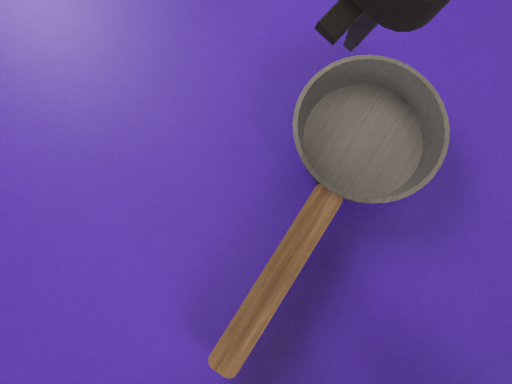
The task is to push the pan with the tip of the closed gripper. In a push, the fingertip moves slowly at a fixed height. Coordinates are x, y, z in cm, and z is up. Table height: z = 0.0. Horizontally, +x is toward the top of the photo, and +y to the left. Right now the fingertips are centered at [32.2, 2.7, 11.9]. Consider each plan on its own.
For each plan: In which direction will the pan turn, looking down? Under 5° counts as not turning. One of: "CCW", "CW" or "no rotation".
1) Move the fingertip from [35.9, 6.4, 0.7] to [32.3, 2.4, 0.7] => CW
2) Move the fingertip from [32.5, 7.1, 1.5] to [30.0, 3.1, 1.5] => no rotation
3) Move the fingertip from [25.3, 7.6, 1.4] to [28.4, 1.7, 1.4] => no rotation
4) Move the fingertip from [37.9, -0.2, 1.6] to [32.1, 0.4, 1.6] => no rotation
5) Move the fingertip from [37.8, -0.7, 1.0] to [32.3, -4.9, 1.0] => CW
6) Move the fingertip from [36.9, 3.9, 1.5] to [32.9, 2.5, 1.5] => no rotation
